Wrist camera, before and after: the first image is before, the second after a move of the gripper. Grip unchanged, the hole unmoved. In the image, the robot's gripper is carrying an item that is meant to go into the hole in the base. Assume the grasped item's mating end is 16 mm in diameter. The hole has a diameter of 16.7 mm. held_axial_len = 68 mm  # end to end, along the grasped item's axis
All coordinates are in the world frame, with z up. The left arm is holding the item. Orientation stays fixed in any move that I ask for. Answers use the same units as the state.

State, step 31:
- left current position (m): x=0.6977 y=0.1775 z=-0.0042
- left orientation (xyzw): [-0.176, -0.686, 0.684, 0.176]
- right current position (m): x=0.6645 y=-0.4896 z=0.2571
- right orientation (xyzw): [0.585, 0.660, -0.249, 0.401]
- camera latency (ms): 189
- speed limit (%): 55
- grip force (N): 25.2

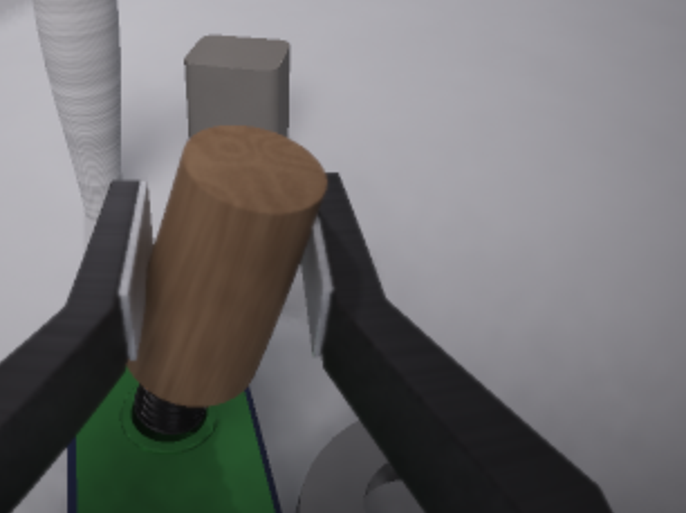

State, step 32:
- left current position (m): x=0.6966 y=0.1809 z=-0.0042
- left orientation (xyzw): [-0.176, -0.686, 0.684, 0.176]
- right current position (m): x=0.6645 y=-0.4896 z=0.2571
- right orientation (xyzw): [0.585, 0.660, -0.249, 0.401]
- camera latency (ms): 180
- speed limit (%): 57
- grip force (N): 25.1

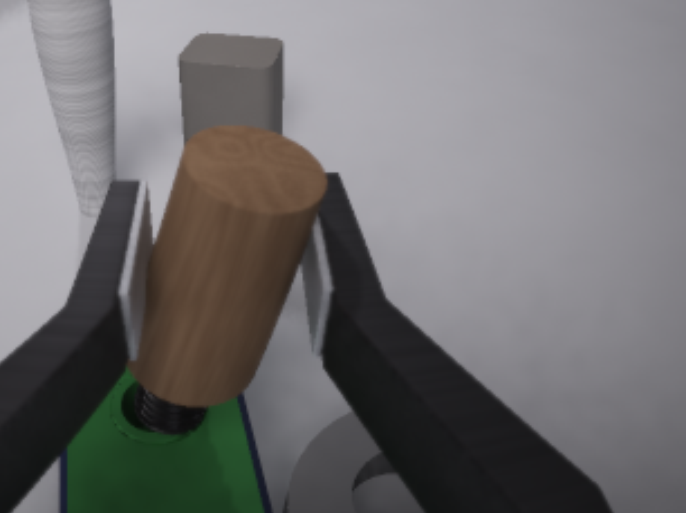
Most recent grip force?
25.1 N
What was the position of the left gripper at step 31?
x=0.6977 y=0.1775 z=-0.0042
